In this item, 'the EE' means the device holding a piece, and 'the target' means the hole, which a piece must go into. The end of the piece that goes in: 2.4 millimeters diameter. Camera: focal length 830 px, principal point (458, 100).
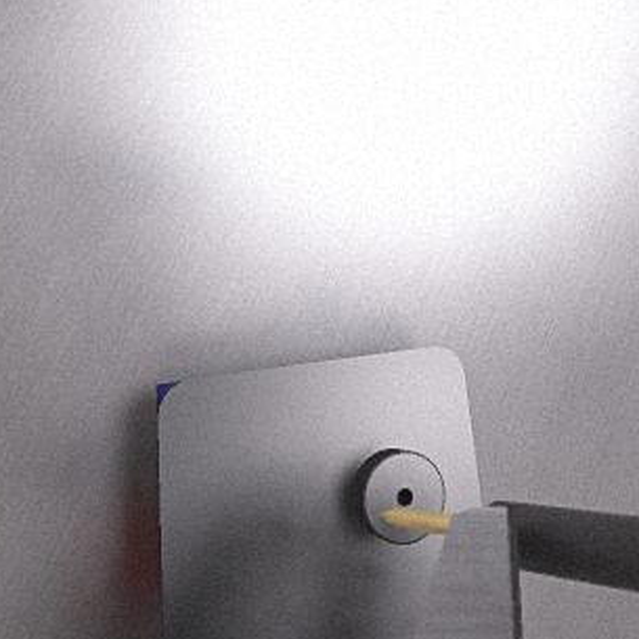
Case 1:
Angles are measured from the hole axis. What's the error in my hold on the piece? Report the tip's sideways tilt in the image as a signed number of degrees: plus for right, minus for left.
-26°
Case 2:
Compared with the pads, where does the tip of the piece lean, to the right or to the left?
left
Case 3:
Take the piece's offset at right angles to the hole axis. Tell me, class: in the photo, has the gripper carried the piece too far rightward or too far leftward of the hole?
It has carried it too far leftward.
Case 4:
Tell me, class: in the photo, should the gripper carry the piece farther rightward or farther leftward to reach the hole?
It should carry it farther rightward.
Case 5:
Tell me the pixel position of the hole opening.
(405, 497)
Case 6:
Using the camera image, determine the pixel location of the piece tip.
(380, 514)
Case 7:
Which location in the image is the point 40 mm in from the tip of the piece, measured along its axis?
(632, 552)
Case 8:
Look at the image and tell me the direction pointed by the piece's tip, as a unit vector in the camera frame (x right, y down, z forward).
[-0.69, 0.24, 0.68]
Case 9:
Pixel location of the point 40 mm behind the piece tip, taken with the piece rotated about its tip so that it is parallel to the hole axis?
(479, 562)
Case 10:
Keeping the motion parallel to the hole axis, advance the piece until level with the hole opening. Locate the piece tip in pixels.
(349, 499)
